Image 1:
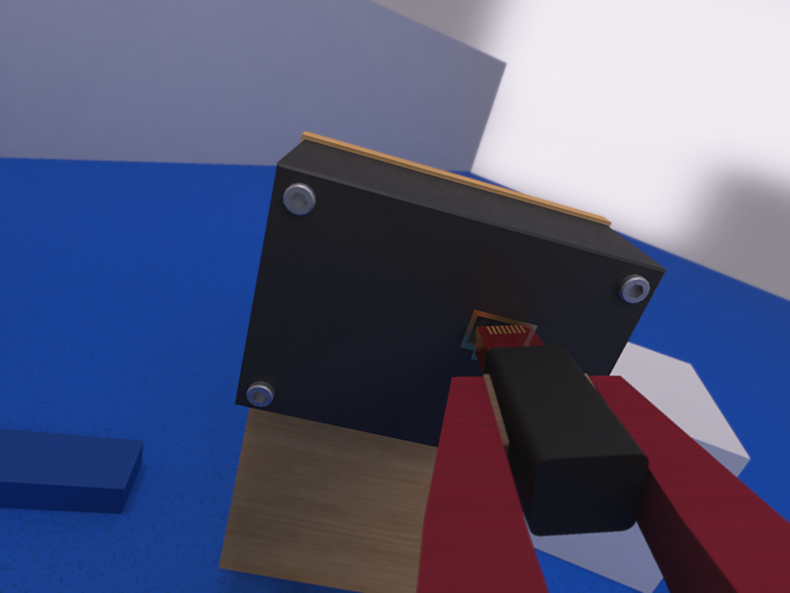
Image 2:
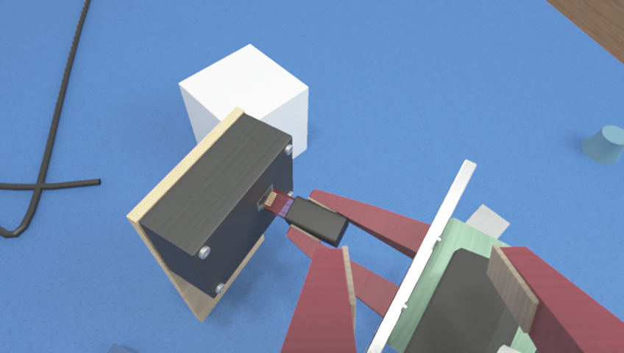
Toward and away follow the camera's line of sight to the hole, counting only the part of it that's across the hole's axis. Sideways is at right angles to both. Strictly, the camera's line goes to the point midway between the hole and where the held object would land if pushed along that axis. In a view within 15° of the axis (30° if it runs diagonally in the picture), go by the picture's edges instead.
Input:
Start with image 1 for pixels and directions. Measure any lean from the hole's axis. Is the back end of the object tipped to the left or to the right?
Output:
right
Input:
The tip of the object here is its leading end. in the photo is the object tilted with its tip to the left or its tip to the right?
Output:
left
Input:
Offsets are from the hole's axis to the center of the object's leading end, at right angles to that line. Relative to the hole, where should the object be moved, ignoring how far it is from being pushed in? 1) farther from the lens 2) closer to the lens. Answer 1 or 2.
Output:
1
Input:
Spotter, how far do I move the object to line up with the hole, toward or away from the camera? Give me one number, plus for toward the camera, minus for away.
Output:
-1 mm
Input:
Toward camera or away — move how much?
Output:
1 mm away from the camera.
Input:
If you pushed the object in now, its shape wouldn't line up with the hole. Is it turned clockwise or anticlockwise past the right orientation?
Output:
It's turned anticlockwise past it.
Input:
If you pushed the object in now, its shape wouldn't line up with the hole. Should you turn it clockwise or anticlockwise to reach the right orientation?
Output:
Turn it clockwise.
